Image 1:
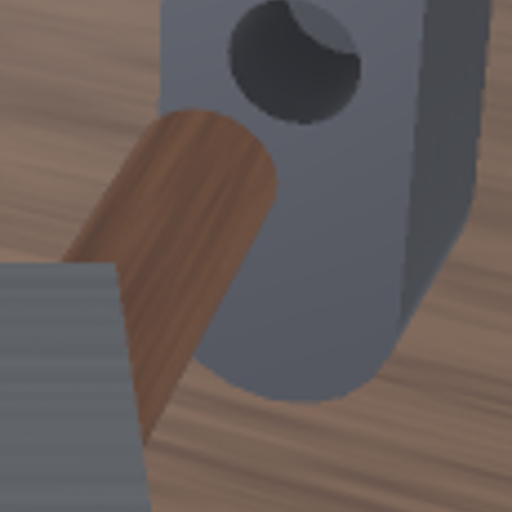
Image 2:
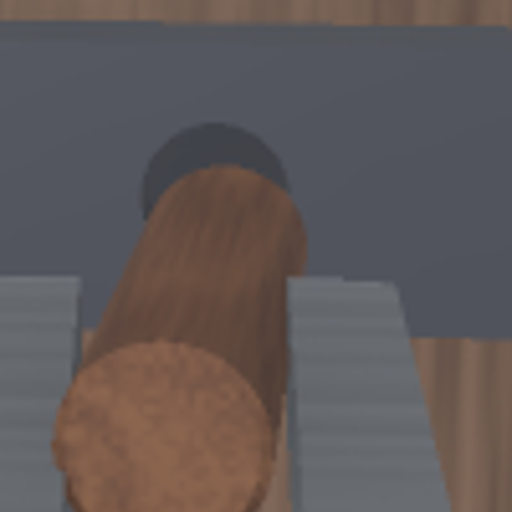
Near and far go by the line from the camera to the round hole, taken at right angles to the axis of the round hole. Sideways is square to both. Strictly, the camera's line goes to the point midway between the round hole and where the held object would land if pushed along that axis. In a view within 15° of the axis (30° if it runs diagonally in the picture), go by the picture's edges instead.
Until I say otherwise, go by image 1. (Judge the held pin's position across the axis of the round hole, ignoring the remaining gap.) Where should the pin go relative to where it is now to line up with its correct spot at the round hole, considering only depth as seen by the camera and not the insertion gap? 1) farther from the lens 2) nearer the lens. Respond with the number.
1
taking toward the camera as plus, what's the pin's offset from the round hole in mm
+0.7 mm
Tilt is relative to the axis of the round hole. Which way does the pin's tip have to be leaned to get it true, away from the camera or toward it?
Away
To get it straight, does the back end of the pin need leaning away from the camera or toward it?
Toward the camera
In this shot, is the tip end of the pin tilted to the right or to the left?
It's tilted to the left.
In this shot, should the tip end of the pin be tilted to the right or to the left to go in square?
It should be tilted to the right.
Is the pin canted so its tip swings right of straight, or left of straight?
Left
